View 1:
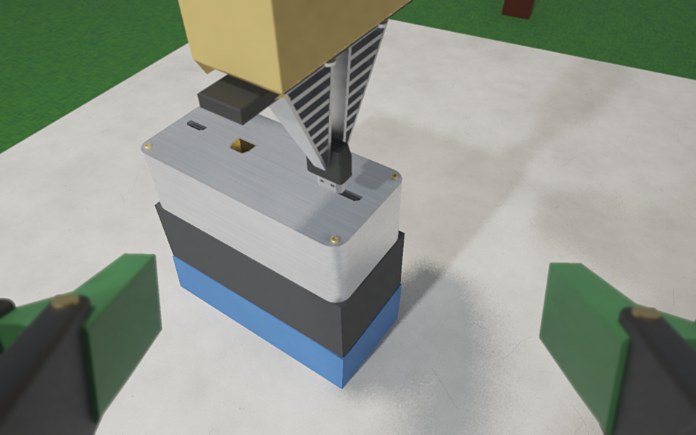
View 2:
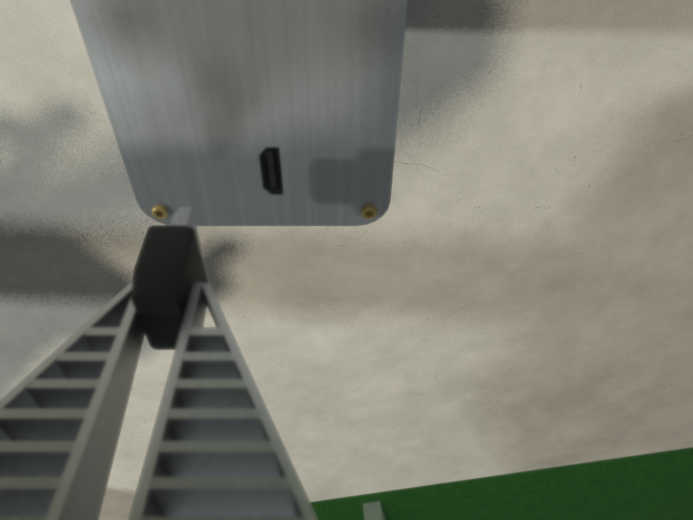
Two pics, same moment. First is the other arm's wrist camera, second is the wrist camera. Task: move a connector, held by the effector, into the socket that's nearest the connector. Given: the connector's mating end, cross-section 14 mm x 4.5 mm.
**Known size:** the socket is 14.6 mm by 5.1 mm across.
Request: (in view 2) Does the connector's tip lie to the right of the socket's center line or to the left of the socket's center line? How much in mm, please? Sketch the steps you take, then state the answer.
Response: Tip at (187, 229), socket at (271, 171)
Gap along the axis ≈ 19.2 mm
Pushed straight in, it lands at (201, 177)
Its miss has a component of 66.9 px to the left
Scale that way ≈ 4.08 px/mm
Offset = 66.9 / 4.08 = 16.4 mm
Final answer: left, 16.4 mm
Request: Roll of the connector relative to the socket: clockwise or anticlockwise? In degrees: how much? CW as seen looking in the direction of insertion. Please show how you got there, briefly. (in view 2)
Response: Across its tip, its midline runs from (177, 229) to (197, 229)
Matched to the socket, that would run from (177, 229) to (197, 229)
So it's rolled about 0°
Final answer: 0°
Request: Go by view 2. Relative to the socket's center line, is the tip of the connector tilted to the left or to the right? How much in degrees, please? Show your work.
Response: Tip at (187, 229)
20 mm back along its center line: (169, 297)
If it were straight, that would be at (169, 297)
The difference has a component of 0.0 px to the left
At about 5.09 px/mm, that's 0.0 / 5.09 = 0.0 mm
Its back end leans asin(0.0 / 20) = 0° that way
Final answer: 0°
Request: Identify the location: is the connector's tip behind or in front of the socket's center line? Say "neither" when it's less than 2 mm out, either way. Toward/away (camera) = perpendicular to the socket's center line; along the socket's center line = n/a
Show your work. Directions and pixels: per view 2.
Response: View 2: tip at (187, 229), socket at (271, 171)
View 1: tip at (330, 187), socket at (348, 194)
Let g be the gap along the axis, d the offset away from view 2's camera, and s the offset to the right in view 2
s ≈ -16.4 mm
In view 2 it looks 15.8 mm out along the axis: 0.61 g + 0.79 d + 0.07 s = 15.8
In view 1 it looks 3.6 mm out along the axis: 0.74 g - 0.53 d + 0.42 s = 3.6
Solving: g = 19.0 mm, d = 6.8 mm
Final answer: behind
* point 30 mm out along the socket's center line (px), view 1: (347, 148)
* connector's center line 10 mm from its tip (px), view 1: (329, 171)
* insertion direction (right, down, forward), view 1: [0.03, 0.70, 0.71]
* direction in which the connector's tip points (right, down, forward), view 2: [0.00, -0.72, 0.69]
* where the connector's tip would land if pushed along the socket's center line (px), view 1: (331, 215)
